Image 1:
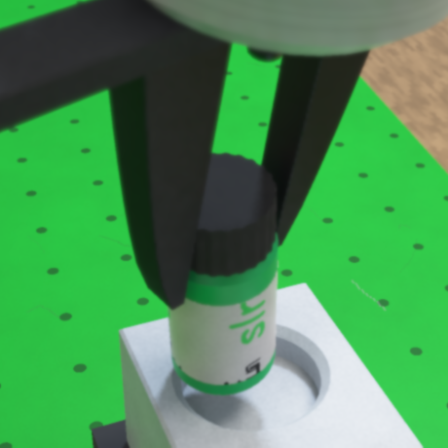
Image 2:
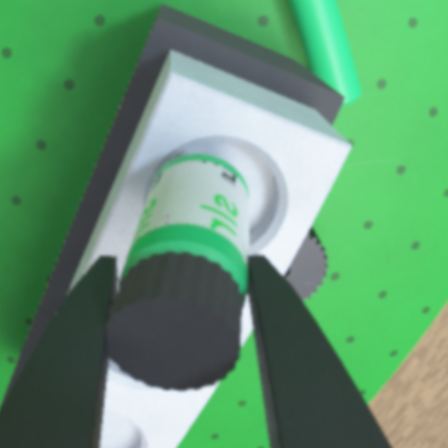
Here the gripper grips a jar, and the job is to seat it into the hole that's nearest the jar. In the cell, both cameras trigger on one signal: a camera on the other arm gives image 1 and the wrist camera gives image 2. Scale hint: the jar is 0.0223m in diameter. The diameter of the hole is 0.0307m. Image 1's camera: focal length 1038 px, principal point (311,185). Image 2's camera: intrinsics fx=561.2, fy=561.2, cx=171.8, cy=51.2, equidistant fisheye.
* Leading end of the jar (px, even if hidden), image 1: (223,358)
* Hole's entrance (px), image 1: (251,372)
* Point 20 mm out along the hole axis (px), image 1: (252,301)
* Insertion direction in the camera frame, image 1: [-0.04, 0.84, 0.54]
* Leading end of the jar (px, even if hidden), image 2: (200,193)
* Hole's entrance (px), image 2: (216,204)
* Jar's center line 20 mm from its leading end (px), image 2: (191,242)
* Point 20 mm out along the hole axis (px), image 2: (223,243)
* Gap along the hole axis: 4.0 mm
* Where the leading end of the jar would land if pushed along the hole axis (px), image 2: (199,187)
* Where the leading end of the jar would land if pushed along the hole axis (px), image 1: (223,371)
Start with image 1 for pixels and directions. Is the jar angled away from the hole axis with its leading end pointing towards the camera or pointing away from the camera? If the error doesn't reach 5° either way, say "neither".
Away
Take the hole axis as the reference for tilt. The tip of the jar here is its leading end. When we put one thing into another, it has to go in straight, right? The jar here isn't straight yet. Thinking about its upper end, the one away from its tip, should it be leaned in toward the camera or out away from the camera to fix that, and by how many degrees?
Out away from the camera, 10 degrees.
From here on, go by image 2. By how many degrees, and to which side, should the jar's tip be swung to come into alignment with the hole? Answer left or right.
9 degrees, left
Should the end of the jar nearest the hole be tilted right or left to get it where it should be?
left
